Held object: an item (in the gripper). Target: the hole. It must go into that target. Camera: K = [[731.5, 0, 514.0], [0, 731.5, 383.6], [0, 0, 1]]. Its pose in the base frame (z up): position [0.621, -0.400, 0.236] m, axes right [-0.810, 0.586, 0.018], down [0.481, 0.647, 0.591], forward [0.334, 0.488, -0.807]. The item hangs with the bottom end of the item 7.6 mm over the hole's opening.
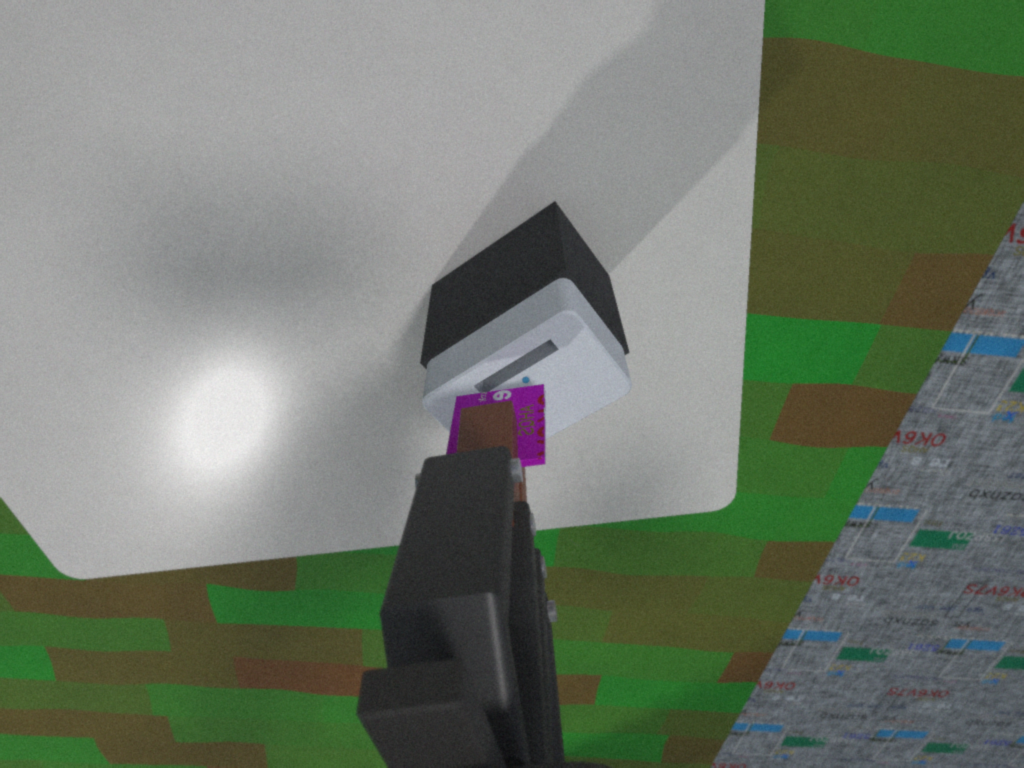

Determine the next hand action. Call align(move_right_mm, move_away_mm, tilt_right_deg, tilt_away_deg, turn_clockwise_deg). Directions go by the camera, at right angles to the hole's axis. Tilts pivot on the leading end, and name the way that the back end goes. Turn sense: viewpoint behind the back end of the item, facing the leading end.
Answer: align(4.2, -2.8, 3, 4, -25)

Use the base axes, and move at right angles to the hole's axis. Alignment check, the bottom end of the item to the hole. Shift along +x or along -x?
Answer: -x

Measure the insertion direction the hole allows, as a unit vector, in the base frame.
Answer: [0.00, 0.00, -1.00]

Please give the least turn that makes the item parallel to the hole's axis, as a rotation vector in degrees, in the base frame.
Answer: [-5, 0, 0]

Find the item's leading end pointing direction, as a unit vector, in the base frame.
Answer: [0.00, 0.09, -1.00]

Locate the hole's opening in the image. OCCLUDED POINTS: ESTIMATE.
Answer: [515, 367]

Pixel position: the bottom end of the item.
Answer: [500, 392]

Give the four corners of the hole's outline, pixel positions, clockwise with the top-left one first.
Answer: [473, 385], [550, 339], [559, 349], [482, 395]

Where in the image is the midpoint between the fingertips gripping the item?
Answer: [493, 430]

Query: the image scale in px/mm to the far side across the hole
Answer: 3.0

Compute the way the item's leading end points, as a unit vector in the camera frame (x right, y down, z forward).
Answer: [0.03, -0.53, 0.84]

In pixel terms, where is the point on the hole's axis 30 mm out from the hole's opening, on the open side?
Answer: [517, 438]

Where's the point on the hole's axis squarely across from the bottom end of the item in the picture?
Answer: [516, 384]

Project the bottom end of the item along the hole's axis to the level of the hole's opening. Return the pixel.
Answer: [500, 376]
